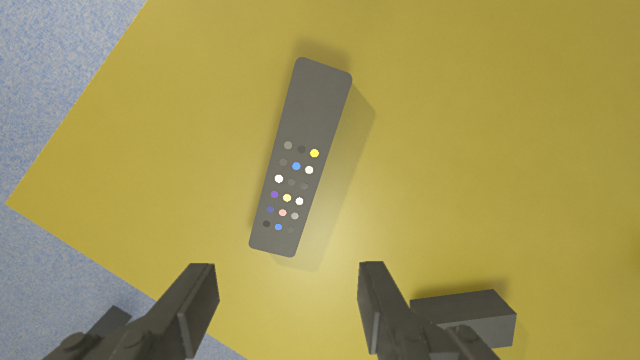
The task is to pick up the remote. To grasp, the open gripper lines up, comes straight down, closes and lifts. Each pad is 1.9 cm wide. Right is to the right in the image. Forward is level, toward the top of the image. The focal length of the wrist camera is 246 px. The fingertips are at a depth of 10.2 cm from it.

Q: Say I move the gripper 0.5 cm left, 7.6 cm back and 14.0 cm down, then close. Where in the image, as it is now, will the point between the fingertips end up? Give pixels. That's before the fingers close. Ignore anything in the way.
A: (298, 246)

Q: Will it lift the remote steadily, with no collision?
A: No
